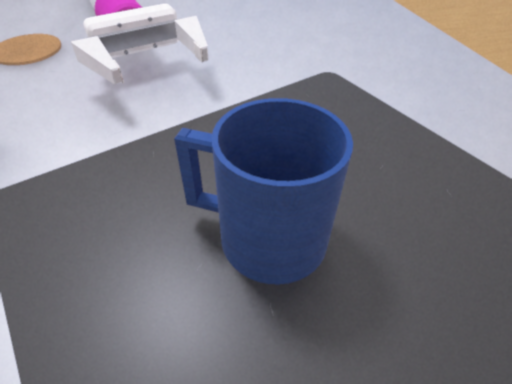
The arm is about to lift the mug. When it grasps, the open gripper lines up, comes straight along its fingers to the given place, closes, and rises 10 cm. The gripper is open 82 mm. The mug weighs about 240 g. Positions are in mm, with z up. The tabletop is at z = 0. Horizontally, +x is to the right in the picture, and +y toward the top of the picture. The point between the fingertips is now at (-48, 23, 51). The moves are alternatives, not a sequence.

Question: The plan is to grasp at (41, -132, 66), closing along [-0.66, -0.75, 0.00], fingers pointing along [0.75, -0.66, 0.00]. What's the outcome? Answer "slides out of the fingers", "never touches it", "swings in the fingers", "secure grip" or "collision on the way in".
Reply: secure grip

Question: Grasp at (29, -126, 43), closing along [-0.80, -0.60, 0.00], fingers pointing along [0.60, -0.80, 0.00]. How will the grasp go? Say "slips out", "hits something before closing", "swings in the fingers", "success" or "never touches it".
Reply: success

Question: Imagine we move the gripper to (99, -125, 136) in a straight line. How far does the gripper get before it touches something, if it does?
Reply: All the way

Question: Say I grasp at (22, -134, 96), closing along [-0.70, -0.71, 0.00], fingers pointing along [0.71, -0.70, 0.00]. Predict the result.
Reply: A finger catches its edge, and pushes it aside.

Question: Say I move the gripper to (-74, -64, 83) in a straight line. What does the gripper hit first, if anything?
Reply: Nothing

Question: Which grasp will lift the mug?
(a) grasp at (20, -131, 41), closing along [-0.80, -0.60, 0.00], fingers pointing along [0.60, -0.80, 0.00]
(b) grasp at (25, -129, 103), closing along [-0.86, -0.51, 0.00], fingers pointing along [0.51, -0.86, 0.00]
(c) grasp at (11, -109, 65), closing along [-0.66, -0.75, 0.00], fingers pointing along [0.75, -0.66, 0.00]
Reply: (a)

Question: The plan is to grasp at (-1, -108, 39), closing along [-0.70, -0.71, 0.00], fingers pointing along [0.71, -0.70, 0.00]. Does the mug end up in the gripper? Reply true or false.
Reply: false
